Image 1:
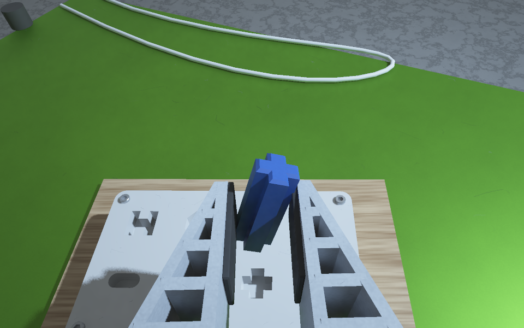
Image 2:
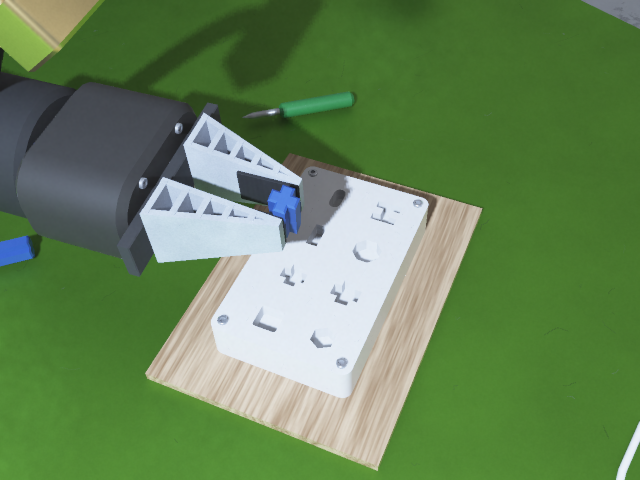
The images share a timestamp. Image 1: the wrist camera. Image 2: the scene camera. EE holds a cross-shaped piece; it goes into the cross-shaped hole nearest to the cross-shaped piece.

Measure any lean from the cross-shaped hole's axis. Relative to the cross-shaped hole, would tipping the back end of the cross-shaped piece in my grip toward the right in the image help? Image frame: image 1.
No

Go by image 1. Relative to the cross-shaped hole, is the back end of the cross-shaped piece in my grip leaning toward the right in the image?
Yes

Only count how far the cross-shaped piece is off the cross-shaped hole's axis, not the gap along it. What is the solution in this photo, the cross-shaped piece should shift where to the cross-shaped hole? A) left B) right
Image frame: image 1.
A

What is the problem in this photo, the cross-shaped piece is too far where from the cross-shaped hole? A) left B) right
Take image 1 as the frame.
B

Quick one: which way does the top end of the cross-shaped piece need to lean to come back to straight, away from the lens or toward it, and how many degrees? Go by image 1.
Toward the lens, 6°

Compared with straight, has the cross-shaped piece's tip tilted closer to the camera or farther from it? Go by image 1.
Closer to the camera.

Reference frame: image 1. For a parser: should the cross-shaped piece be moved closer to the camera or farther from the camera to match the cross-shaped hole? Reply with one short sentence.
It should be moved farther from the camera.

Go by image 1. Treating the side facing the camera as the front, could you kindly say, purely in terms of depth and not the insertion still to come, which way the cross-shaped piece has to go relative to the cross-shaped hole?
Toward the back

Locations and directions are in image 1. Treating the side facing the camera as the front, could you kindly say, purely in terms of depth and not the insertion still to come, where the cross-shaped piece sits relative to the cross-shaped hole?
In front of it

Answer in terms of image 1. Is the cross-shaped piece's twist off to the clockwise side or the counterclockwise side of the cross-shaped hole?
counterclockwise
